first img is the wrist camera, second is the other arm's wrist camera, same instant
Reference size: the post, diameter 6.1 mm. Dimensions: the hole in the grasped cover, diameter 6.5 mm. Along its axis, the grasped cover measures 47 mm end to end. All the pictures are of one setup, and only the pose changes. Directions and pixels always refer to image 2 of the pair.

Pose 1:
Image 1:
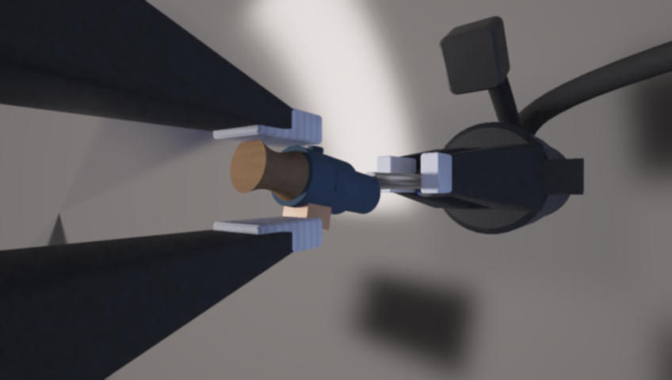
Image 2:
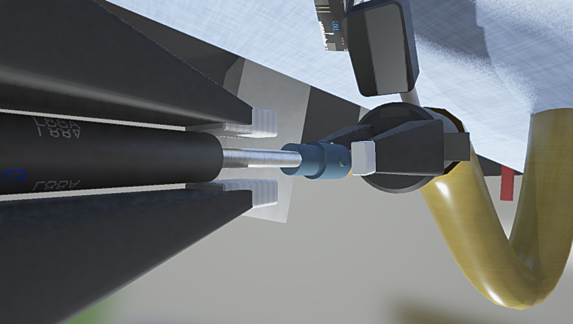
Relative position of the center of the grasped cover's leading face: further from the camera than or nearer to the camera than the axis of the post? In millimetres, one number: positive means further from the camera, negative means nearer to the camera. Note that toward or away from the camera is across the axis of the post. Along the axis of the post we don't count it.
4.7

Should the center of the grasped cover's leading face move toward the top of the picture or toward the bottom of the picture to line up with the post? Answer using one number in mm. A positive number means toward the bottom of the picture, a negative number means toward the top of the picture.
0.0

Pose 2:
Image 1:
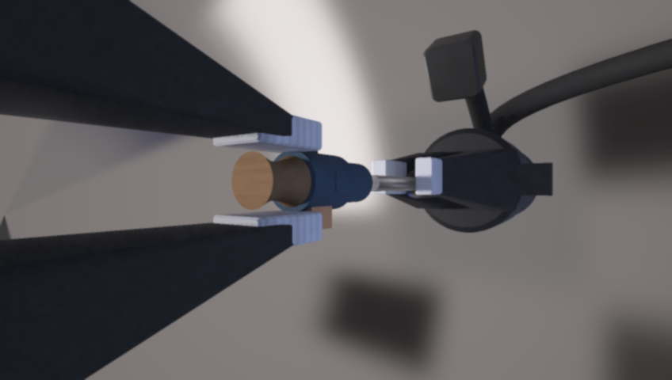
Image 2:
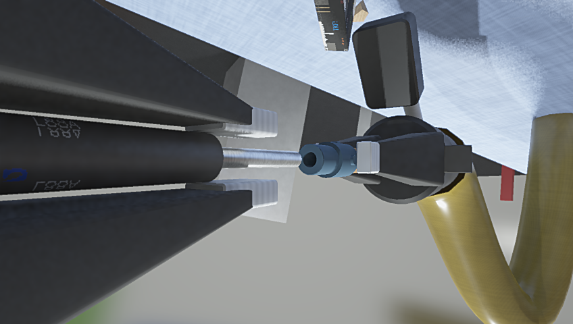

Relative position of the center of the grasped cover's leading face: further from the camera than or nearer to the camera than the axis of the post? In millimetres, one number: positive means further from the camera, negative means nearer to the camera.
0.0

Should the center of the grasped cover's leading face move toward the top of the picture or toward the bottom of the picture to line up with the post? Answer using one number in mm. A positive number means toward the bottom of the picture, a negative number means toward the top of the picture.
0.0

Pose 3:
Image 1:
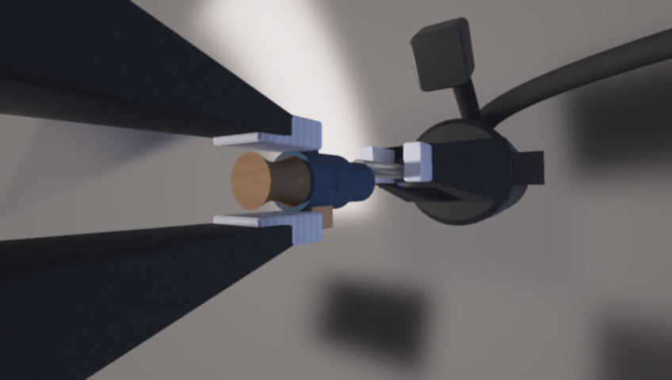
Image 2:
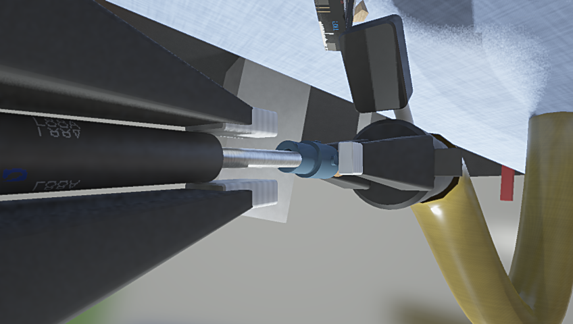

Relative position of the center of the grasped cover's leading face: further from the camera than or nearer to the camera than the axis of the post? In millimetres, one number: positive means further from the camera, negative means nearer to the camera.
5.0

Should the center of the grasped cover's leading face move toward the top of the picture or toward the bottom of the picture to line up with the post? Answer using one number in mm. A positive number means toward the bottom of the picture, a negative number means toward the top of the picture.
1.0

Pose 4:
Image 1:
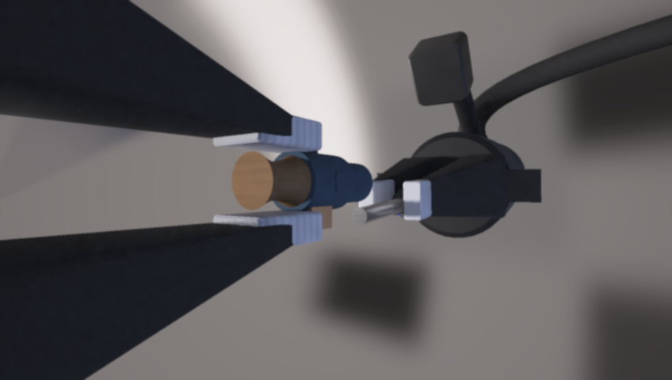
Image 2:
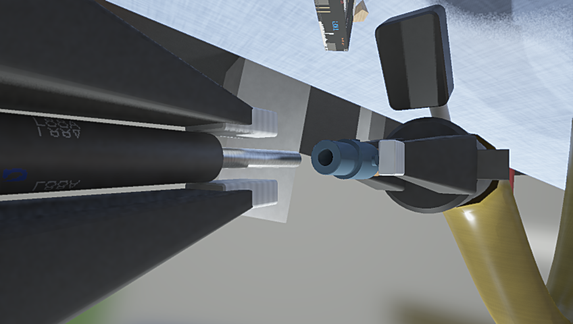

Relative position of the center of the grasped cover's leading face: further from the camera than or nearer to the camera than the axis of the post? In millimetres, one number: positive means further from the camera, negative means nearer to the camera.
-11.7

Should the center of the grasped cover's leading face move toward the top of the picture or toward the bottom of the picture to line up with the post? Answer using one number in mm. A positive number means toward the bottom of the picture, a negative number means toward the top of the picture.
1.0

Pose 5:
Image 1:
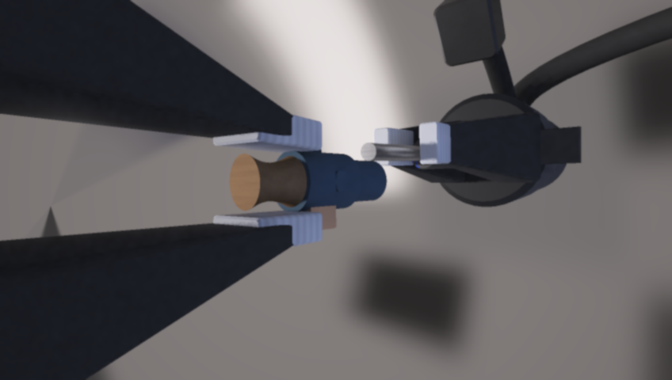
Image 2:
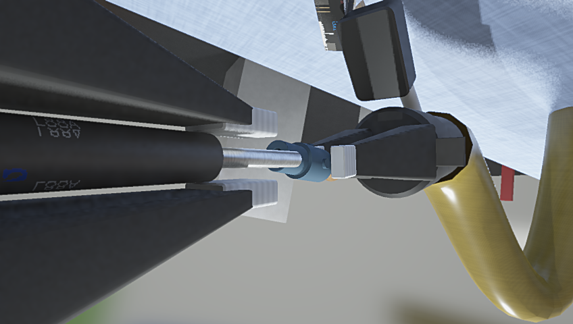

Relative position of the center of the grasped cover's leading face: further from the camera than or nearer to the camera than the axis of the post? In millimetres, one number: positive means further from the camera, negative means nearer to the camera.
9.6

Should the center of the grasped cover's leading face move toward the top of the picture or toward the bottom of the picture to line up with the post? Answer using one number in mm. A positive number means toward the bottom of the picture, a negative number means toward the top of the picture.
1.2

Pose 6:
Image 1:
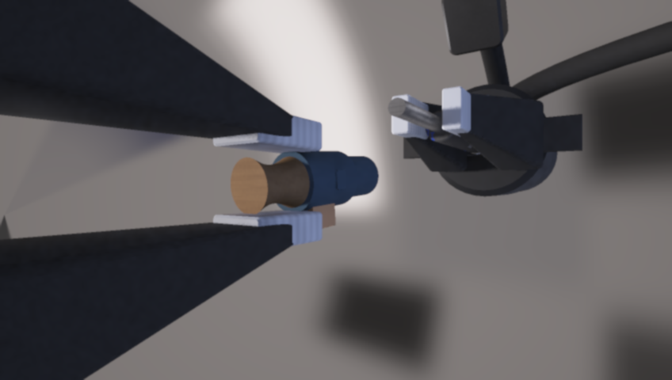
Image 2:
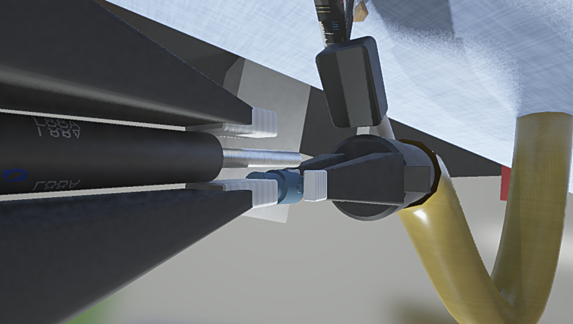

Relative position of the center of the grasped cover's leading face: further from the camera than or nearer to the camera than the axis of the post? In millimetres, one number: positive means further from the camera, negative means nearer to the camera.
22.3

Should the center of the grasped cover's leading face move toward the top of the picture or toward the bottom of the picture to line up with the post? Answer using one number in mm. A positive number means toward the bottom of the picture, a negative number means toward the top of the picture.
-10.3
